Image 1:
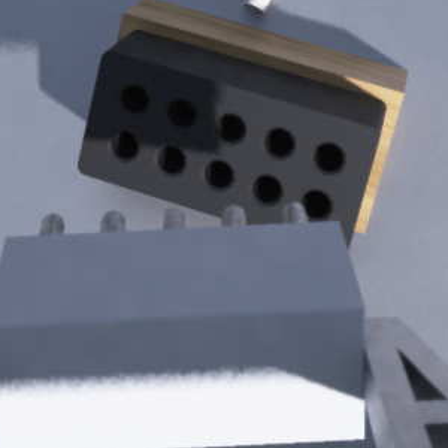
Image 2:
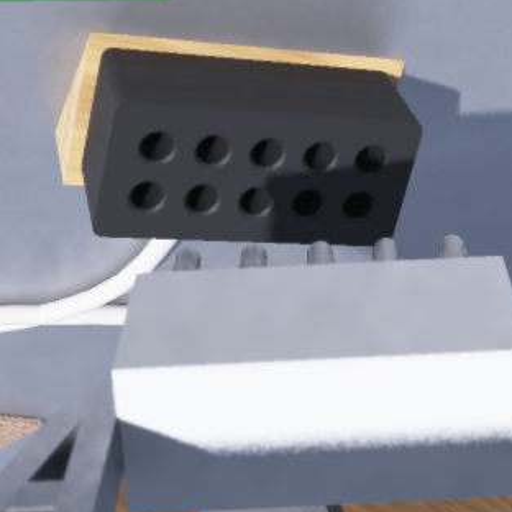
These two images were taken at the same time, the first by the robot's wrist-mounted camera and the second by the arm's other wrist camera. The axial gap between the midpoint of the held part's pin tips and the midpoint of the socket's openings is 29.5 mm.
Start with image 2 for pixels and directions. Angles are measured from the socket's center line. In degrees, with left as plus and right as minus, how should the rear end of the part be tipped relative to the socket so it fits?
-11.3°

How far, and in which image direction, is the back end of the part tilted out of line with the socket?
11.3° to the left

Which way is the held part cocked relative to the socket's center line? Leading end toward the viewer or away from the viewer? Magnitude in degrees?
12.1° away

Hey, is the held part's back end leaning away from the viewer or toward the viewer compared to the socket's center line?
toward

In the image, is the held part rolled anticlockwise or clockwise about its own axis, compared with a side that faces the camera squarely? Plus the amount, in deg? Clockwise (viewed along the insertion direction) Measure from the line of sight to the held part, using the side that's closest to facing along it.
1.1° anticlockwise

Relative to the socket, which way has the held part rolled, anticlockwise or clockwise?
anticlockwise

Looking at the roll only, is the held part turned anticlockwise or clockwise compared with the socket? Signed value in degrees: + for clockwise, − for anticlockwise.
-14.8

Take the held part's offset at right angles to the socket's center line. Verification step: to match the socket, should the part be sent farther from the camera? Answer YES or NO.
YES

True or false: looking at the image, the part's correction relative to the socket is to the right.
False

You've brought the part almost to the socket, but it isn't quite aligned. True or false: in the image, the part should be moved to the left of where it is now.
True
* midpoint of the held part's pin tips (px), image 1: (174, 245)
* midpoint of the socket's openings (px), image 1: (223, 152)
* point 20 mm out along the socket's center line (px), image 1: (195, 195)
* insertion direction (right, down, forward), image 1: [0.23, -0.16, 0.96]
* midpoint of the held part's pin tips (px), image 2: (321, 282)
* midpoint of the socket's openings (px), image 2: (262, 178)
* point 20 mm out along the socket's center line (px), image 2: (296, 261)
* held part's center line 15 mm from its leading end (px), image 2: (323, 352)
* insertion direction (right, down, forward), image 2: [-0.28, -0.40, 0.87]
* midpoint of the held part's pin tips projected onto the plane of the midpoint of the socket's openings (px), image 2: (266, 156)
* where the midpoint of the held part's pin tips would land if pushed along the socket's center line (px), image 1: (219, 173)

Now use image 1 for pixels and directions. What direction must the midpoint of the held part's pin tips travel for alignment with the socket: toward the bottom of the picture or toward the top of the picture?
up
